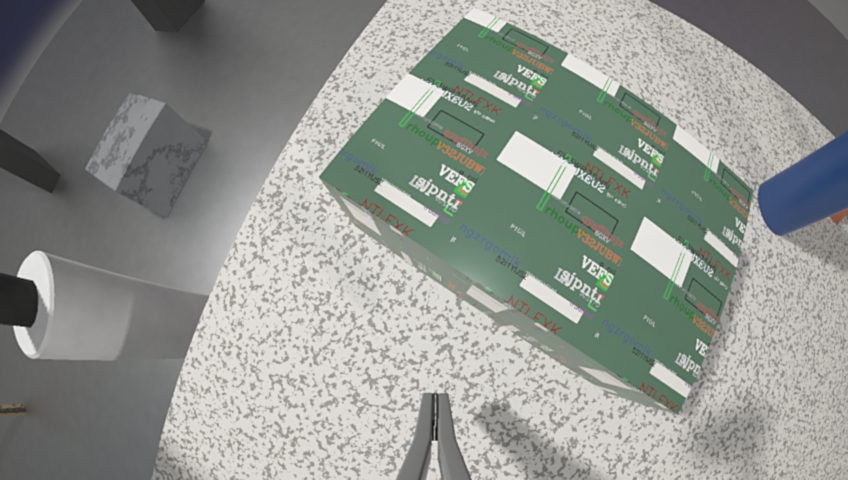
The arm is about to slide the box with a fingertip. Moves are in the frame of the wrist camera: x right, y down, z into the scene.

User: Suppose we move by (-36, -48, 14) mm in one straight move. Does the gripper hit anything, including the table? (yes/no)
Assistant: no

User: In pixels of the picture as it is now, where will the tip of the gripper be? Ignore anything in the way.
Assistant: (350, 283)

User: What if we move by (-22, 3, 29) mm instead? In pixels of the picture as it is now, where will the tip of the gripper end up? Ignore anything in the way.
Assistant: (388, 384)

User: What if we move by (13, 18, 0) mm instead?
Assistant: (466, 440)

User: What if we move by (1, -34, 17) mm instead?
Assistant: (437, 316)

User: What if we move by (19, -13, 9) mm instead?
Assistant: (479, 366)

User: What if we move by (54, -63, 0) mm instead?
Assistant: (570, 248)

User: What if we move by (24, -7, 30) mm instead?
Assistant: (482, 363)

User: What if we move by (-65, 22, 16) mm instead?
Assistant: (297, 422)

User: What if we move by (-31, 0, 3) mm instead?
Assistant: (360, 398)
